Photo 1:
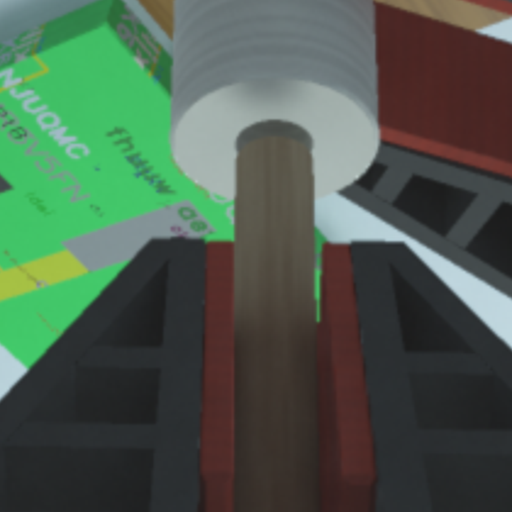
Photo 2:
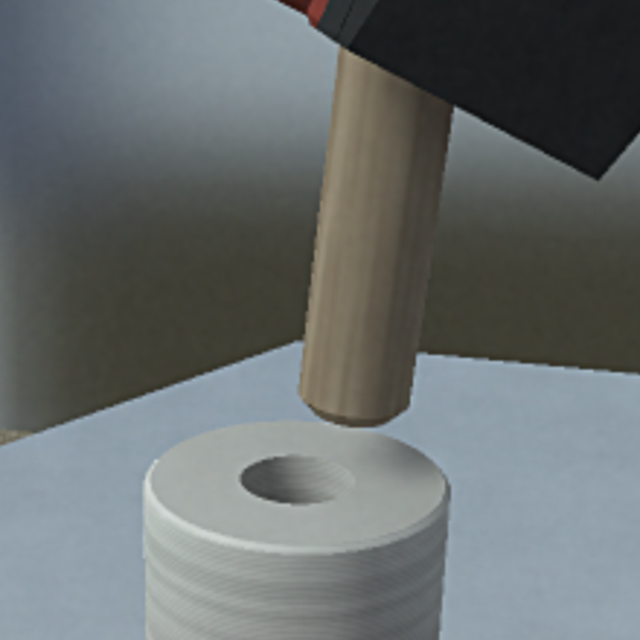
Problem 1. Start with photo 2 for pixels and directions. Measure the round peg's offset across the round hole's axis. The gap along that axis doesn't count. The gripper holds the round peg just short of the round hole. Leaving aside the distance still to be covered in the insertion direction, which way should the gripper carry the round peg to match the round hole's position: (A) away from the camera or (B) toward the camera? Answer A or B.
B
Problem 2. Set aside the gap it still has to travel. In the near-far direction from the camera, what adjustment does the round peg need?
Move it nearer the camera.
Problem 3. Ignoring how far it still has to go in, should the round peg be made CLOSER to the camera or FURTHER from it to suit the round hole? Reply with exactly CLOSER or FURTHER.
CLOSER
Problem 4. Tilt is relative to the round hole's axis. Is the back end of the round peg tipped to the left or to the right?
right
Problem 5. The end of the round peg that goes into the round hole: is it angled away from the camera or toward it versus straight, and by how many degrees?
Toward the camera, 2°
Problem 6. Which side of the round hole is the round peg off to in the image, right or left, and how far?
Right, 3.3 mm
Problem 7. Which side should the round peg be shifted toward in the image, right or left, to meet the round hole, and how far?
Left, 3.3 mm
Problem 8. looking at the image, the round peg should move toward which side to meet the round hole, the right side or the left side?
the left side
